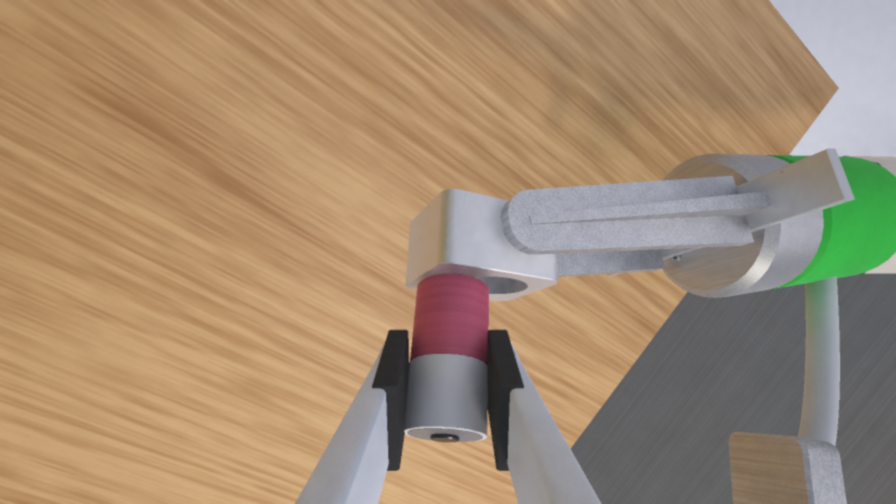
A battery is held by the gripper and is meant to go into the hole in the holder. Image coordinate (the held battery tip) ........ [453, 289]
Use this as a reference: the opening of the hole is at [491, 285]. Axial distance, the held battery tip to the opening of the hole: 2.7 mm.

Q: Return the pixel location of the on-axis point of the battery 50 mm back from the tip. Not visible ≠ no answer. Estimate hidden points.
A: [445, 435]
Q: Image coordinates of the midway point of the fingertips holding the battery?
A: [447, 365]
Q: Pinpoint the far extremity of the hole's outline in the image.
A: [489, 294]
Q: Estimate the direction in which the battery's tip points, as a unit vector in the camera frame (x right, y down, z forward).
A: [0.06, -0.86, 0.50]
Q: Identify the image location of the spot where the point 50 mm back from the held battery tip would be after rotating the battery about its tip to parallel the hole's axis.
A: [446, 437]
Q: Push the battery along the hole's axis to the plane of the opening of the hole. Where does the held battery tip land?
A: [453, 282]
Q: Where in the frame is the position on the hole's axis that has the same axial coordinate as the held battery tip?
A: [490, 292]
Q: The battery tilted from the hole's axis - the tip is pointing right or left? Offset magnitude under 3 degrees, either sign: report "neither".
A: neither
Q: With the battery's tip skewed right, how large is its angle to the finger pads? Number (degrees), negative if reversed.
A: 3
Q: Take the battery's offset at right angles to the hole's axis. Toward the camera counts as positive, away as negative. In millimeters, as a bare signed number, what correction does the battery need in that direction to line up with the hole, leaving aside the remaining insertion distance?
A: -3.3
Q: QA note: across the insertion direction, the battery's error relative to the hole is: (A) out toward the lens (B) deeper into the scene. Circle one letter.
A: A
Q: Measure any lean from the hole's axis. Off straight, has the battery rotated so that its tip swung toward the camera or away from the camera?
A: Away from the camera
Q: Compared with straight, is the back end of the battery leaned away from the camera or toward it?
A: Toward the camera
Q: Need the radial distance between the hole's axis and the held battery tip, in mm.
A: 14.1 mm
